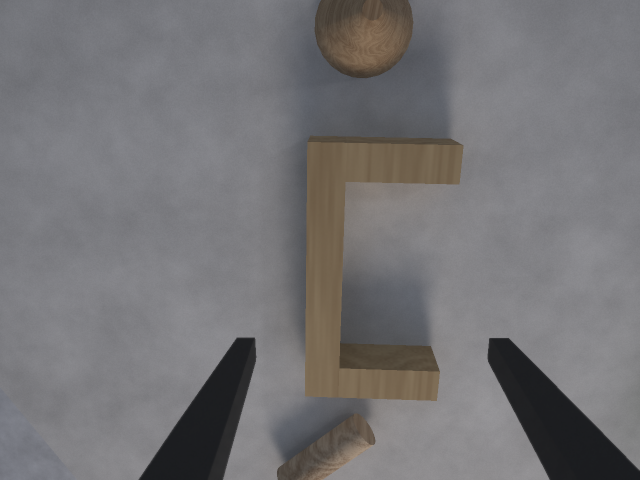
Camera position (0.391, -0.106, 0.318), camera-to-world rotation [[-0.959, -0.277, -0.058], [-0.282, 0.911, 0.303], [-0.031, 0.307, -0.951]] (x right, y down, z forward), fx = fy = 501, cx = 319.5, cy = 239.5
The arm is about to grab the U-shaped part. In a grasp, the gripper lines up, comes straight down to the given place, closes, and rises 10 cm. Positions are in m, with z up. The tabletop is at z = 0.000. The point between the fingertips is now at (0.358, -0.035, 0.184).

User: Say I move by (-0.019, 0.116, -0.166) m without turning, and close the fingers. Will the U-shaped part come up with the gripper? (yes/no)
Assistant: no

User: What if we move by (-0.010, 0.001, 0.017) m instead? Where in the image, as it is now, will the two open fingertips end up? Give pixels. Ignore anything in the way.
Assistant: (281, 393) and (541, 394)

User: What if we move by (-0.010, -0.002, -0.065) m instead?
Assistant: (302, 273) and (468, 272)

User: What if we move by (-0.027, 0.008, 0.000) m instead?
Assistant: (332, 392) and (559, 393)
